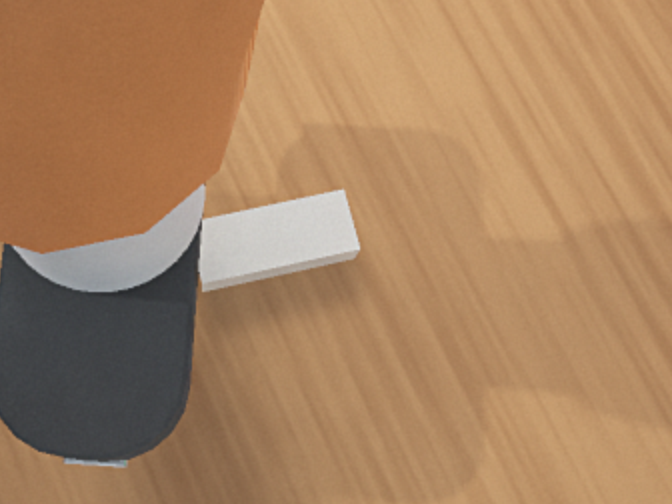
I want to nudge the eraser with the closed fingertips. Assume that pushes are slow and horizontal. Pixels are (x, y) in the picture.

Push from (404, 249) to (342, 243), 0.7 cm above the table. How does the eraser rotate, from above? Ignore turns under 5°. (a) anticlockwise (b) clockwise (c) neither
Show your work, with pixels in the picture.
In the picture, it goes mostly left.
The center of mass is at (272, 241).
The push's line passes through the center of mass.
Pushing left, through the center of mass, slides it with almost no turn.
Answer: c
